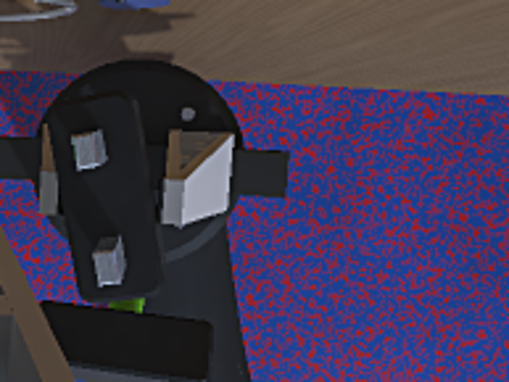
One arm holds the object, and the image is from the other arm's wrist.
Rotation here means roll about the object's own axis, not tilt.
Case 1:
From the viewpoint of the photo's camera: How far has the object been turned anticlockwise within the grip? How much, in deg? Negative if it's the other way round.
+14
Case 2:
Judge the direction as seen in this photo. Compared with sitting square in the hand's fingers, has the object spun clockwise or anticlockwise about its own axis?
anticlockwise
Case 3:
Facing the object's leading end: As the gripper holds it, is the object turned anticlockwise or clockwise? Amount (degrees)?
14° anticlockwise
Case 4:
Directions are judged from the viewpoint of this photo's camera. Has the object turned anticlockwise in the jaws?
yes
